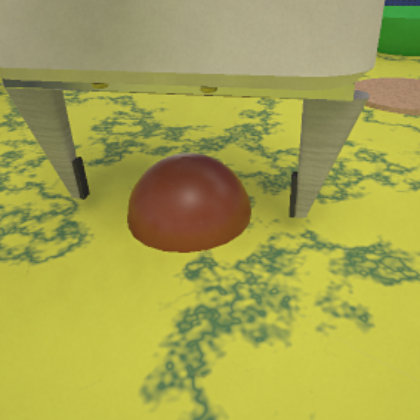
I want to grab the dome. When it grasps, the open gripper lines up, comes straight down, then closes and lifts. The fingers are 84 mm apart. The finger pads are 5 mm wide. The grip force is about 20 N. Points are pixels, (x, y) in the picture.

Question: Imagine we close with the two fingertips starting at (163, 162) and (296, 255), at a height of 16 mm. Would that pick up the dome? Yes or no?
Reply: No
